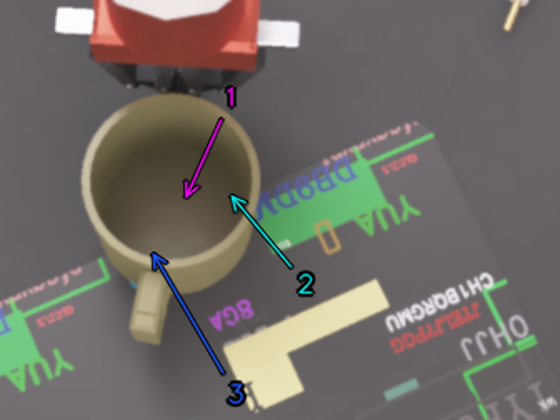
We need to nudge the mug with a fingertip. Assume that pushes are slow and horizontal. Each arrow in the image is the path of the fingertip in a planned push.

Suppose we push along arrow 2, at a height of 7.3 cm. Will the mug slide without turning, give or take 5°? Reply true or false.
false
